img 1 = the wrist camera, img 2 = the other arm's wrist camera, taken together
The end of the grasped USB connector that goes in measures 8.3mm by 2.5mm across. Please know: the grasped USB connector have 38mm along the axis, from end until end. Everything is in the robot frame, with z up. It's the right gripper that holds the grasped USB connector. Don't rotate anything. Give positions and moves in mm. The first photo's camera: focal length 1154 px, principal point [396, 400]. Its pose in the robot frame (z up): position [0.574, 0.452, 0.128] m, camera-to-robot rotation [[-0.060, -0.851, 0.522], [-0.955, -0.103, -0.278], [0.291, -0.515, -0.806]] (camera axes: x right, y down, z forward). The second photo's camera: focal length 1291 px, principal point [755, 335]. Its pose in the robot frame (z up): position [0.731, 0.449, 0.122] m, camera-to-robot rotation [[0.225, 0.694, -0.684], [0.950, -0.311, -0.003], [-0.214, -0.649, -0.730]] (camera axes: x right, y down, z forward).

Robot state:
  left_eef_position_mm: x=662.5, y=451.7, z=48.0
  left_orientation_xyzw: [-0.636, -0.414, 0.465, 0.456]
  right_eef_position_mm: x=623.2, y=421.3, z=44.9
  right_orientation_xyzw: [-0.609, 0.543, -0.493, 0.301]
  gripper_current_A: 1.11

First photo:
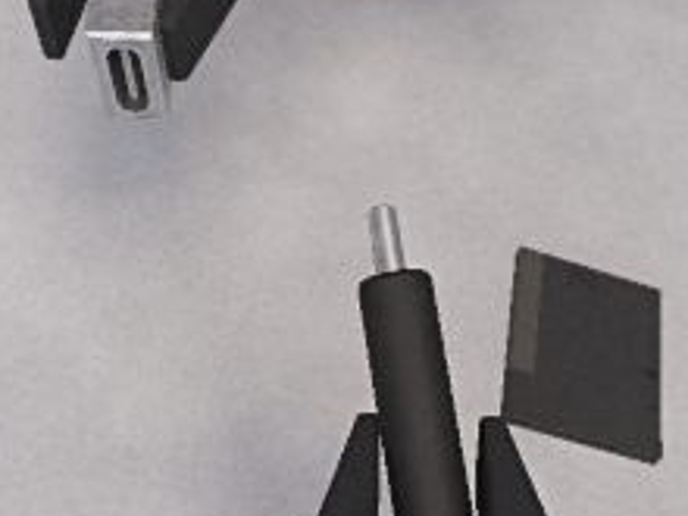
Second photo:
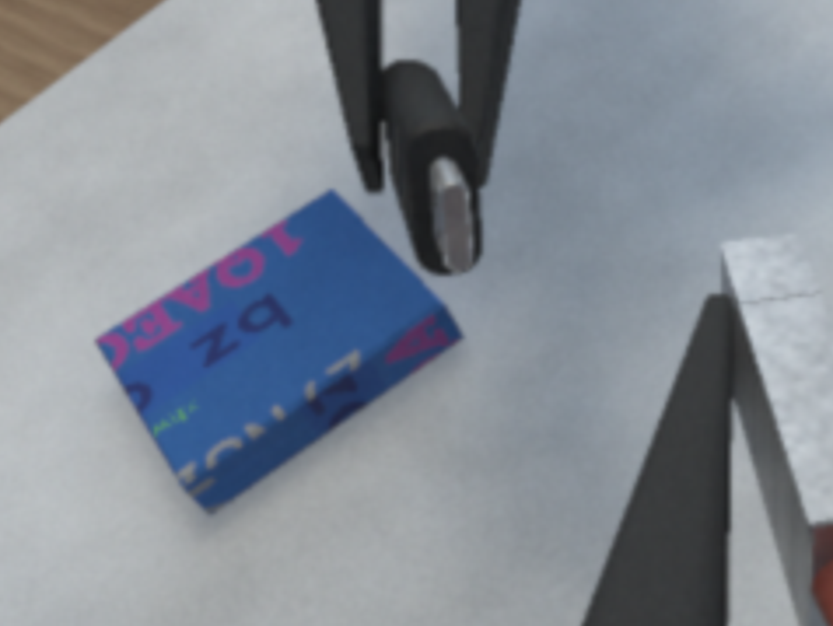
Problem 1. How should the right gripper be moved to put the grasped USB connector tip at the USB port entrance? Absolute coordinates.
x=639.0, y=444.2, z=41.3
